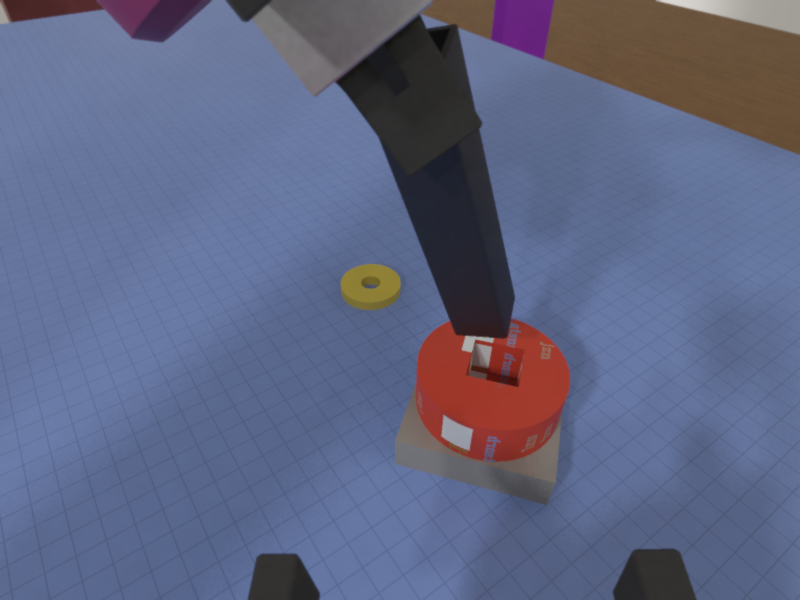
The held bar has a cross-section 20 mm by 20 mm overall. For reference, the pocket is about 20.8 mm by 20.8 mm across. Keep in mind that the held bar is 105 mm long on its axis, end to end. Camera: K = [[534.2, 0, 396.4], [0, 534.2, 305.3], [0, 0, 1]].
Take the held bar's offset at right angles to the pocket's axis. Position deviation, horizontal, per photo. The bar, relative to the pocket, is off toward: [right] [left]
Left
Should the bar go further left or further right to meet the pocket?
right
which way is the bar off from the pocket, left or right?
left
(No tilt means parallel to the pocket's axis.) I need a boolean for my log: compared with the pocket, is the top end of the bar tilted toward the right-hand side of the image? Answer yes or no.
no
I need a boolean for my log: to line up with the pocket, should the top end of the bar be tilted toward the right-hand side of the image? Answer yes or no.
yes
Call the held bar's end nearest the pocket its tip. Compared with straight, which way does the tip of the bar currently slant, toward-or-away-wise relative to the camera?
Away from the camera
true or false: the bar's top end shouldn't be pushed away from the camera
false
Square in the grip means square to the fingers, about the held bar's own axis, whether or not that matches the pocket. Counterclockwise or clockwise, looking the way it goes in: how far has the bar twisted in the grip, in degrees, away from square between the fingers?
clockwise, 25 degrees
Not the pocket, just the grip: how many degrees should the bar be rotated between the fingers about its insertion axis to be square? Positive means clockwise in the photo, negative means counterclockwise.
-25°
